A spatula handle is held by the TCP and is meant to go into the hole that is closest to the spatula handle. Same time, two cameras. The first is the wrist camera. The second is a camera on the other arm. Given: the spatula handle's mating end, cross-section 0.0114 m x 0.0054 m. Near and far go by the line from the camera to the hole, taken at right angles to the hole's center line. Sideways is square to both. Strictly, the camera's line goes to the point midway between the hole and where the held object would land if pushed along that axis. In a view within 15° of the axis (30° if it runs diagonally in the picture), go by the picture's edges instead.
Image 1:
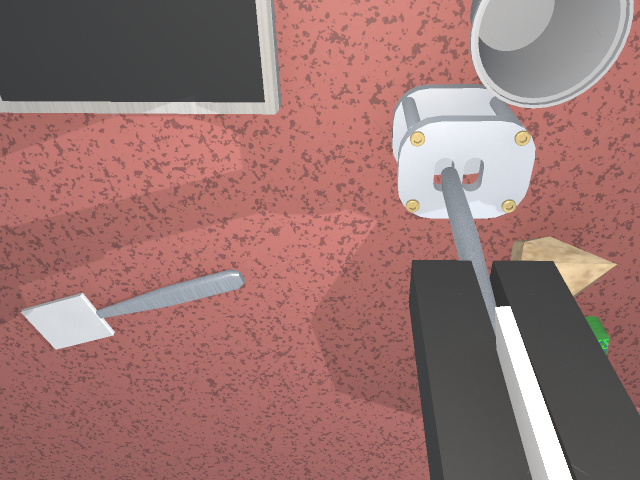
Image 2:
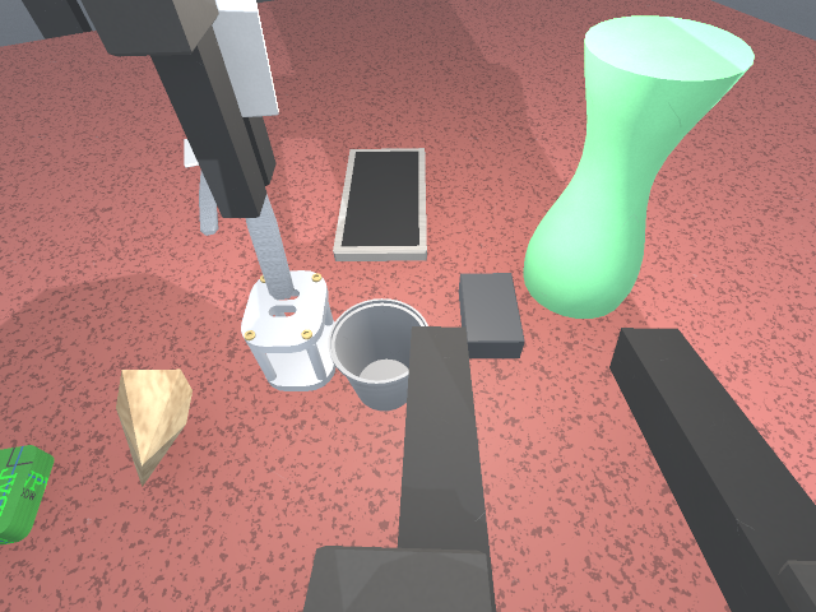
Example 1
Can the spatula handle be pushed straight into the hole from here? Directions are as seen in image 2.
No. Swing the spatula handle's back end 3.1 deg left, pivoting on its leading end. Roll it 10.1 deg clockwise, as seen from its back end. Shift the spatula handle 1.5 mm right and 1.1 mm away from the camera. Then push it straight in.
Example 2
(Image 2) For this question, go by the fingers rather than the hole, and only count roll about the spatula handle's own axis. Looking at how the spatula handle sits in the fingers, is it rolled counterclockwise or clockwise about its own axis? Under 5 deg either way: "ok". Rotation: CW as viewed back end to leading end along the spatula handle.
counterclockwise
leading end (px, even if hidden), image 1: (448, 177)
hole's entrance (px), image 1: (443, 175)
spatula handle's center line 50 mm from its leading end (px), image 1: (472, 260)
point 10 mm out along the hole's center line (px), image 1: (448, 189)
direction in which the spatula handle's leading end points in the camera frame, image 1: [0.08, -0.52, 0.85]
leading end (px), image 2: (283, 296)
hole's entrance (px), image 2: (286, 294)
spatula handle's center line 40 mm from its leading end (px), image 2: (263, 229)
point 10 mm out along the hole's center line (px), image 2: (280, 280)
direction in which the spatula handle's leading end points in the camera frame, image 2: [-0.02, 0.65, 0.76]
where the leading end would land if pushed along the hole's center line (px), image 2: (283, 297)
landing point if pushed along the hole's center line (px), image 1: (448, 177)
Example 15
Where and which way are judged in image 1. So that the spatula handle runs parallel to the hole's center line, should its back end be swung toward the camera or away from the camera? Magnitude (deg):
away, 3.1 deg
